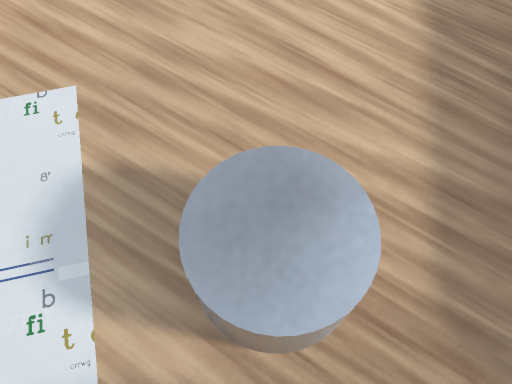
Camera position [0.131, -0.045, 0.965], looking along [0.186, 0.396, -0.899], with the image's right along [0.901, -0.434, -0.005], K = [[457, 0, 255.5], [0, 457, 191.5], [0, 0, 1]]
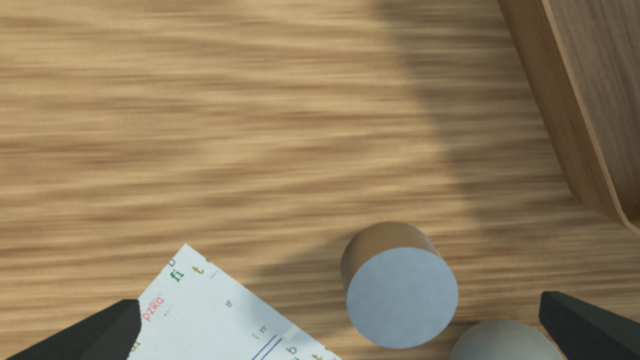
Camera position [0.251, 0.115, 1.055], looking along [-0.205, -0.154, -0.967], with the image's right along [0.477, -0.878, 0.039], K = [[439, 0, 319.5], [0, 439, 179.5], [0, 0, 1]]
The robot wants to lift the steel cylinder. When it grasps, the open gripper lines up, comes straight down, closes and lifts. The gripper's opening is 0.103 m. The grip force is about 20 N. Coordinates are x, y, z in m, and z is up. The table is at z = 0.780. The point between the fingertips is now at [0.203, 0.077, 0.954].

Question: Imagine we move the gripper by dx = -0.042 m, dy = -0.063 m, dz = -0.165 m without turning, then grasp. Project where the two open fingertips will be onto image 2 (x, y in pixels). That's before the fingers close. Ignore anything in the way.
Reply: [294, 265] and [449, 263]

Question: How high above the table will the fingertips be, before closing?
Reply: 0.009 m

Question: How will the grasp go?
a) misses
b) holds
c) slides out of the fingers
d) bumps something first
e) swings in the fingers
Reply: b

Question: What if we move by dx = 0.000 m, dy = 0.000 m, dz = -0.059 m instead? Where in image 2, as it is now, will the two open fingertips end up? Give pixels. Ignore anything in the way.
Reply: [195, 228] and [460, 224]

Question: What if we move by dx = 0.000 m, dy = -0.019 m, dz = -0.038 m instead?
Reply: [231, 274] and [525, 269]
